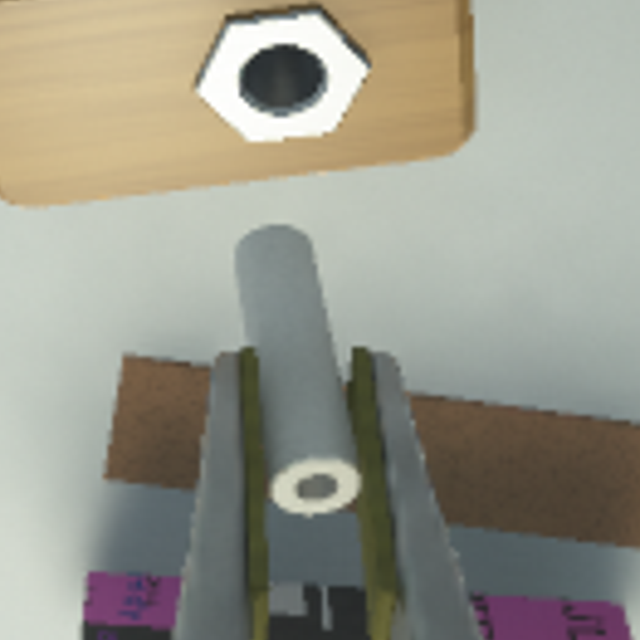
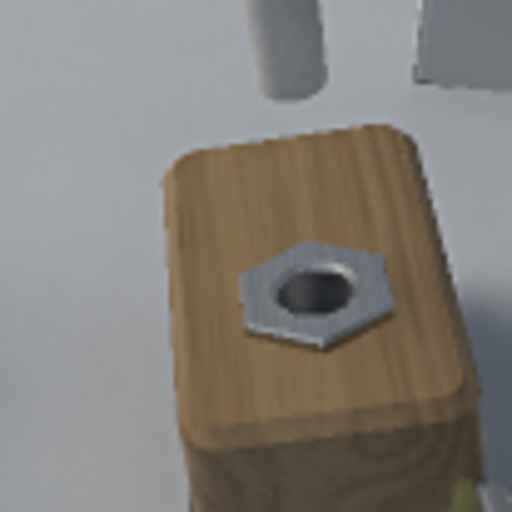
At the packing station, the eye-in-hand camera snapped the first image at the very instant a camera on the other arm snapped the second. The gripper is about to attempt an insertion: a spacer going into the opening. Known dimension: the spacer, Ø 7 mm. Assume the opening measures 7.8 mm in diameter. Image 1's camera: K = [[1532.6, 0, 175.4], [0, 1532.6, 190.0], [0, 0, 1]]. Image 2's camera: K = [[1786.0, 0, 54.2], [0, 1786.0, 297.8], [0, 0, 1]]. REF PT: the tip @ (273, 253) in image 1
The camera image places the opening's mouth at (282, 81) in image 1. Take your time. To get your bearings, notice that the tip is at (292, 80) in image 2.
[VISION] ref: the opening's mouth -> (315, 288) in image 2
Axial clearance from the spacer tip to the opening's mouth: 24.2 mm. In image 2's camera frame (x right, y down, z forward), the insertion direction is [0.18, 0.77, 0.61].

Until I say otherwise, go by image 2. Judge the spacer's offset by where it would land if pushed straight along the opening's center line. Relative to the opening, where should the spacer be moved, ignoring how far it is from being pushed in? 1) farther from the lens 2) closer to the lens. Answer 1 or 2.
2
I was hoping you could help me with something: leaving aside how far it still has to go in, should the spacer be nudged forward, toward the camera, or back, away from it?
forward
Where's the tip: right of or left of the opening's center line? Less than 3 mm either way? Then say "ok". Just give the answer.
ok
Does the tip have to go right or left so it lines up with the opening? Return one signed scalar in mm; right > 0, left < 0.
-0.2
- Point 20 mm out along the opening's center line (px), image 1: (294, 220)
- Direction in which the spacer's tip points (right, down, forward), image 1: [-0.08, -0.67, 0.74]
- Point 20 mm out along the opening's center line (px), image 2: (295, 128)
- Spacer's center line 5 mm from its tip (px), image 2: (286, 37)
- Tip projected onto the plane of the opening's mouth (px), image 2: (315, 275)
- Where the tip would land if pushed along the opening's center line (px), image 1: (261, 81)
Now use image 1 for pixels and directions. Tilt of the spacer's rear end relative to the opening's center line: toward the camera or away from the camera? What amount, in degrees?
Away, 1 deg
